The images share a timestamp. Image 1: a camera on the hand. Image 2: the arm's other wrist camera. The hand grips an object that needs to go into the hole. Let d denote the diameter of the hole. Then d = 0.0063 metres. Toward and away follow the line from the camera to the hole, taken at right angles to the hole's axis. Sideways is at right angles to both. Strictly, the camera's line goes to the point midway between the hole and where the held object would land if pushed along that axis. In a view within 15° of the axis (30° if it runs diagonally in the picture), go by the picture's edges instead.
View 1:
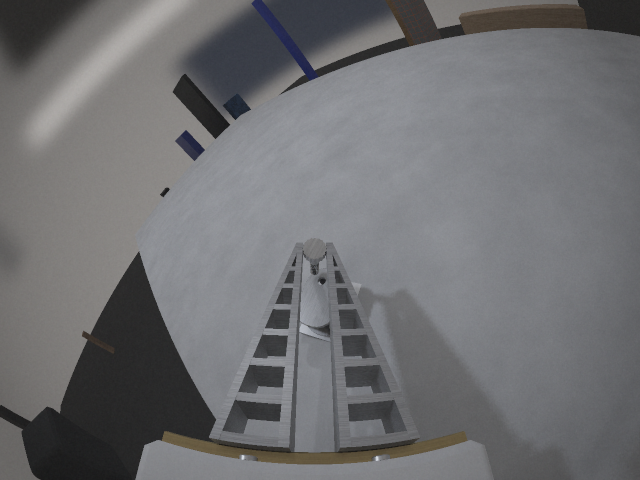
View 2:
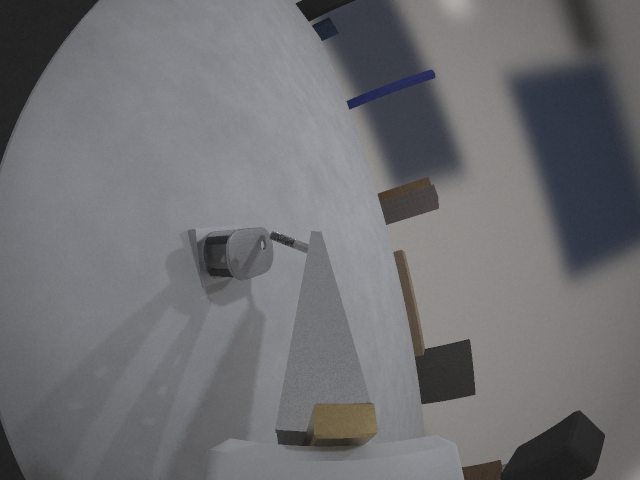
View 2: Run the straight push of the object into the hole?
Not yet. Tilt the object's back end 21° toward the top of the picture, pivoting on its tip. Move the object 6.0 mm toward the bottom of the picture and 3.7 mm to the near side. Then slide it straight in.
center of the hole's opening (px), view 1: (321, 281)
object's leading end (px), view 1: (314, 271)
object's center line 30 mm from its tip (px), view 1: (314, 252)
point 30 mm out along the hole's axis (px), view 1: (306, 259)
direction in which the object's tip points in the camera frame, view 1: [0.00, 0.50, 0.87]
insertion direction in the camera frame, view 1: [0.34, 0.58, 0.74]
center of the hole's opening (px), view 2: (263, 244)
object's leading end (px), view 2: (272, 235)
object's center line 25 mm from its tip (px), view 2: (305, 247)
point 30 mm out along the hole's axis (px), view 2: (304, 242)
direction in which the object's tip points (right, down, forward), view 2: [-0.88, -0.32, 0.36]
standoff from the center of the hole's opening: 4.6 mm
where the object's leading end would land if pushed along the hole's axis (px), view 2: (266, 235)
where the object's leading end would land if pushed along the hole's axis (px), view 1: (316, 274)

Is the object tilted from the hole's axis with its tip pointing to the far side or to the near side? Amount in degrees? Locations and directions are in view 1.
far side, 17°

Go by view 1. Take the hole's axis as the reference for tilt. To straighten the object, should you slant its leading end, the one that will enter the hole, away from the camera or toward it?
toward
